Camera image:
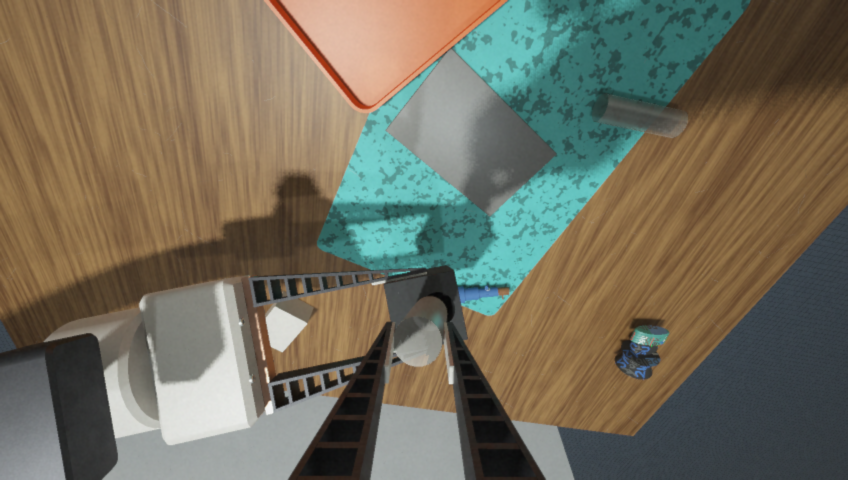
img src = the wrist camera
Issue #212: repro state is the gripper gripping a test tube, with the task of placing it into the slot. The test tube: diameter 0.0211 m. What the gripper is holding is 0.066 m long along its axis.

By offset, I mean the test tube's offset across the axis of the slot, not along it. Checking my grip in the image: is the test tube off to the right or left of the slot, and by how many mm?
Left, 5.0 mm

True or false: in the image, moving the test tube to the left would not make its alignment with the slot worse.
False

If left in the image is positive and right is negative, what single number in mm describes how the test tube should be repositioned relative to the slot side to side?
-5.0 mm

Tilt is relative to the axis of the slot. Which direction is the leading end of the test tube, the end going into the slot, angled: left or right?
right

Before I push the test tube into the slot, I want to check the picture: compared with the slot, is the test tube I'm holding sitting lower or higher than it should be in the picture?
lower

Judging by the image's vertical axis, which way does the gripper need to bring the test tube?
Up
